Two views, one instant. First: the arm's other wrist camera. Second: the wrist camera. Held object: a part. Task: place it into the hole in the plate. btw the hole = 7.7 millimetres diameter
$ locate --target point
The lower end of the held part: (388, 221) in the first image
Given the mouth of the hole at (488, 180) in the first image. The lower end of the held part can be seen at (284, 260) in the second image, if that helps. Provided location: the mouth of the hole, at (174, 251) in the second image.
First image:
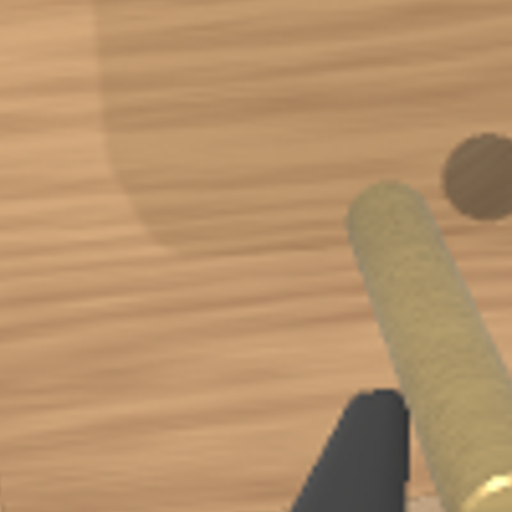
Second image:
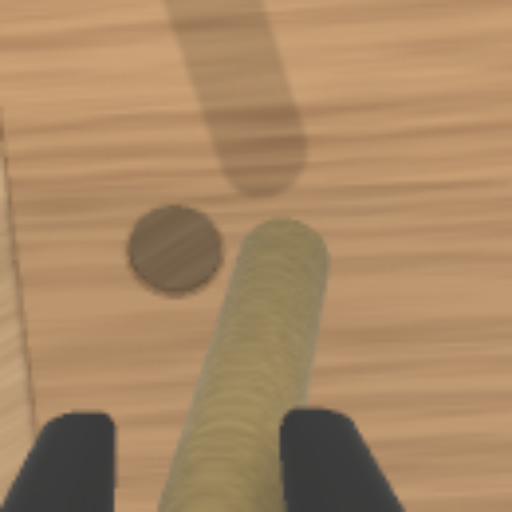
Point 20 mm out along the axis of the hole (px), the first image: (502, 248)
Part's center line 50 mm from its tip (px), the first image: (474, 432)
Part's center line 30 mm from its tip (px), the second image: (244, 425)
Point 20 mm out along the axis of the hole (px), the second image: (162, 344)
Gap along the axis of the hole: 6.3 mm
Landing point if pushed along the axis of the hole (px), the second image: (282, 234)
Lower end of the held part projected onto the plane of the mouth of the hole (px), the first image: (387, 200)

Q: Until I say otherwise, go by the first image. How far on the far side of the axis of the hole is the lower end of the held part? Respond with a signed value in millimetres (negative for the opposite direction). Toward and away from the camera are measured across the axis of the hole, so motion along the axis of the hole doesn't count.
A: 0.7

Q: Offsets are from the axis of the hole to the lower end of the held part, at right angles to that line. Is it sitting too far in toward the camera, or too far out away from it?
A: Too far out away from it

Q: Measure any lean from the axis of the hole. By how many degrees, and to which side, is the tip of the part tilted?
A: 6° to the left

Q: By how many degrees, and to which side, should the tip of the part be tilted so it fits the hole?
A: 6° to the right
